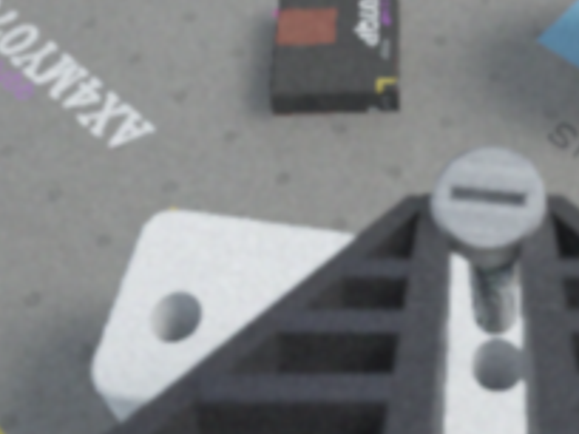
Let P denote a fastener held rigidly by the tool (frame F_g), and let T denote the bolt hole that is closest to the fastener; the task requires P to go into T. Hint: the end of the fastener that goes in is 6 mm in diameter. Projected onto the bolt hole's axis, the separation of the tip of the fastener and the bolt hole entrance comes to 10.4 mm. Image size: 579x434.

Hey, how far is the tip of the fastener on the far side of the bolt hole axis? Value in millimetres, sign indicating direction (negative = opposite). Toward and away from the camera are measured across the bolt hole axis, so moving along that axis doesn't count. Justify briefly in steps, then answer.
Tip at [495, 314], bolt hole at [497, 364]
Gap along the axis ≈ 10.4 mm
Pushed straight in, it lands at [495, 345]
Its miss has a component of 19.4 px further from the camera
Scale that way ≈ 7.41 px/mm
Offset = 19.4 / 7.41 = 2.6 mm
Answer: 2.6

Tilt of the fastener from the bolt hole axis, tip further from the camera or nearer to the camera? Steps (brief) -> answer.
If it were straight, the fastener would be seen about 23° from end-on
It's seen about 16° from end-on
Its tail end leans 23 - 16 = 7° nearer to the camera, so its tip points further from the camera
Answer: further

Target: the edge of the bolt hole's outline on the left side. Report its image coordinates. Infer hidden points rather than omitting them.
[470, 364]

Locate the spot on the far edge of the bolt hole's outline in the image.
[498, 337]

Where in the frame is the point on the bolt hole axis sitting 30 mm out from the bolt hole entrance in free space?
[499, 267]

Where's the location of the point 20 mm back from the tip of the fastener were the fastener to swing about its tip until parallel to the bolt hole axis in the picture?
[496, 244]
